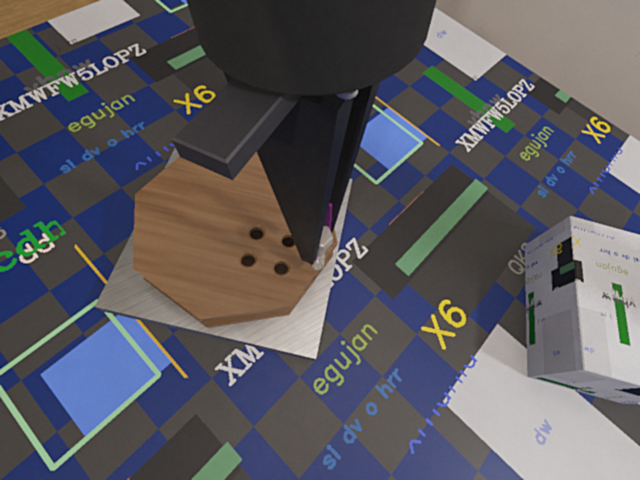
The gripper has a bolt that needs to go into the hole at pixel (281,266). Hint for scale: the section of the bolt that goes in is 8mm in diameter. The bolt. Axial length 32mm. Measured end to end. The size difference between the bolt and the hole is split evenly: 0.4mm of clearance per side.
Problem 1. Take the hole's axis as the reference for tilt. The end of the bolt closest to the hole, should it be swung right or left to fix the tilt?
It should be swung left.

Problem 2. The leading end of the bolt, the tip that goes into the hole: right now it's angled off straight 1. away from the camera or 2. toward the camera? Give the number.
2

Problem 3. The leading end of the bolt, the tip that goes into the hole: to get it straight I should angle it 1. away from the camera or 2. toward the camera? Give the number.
1

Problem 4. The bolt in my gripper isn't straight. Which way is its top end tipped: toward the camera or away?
Away from the camera.

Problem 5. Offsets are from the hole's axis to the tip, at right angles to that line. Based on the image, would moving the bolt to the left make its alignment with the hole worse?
No

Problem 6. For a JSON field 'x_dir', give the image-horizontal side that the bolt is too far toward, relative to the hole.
right

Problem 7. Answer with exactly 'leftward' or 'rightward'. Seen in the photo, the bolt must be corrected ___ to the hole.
leftward
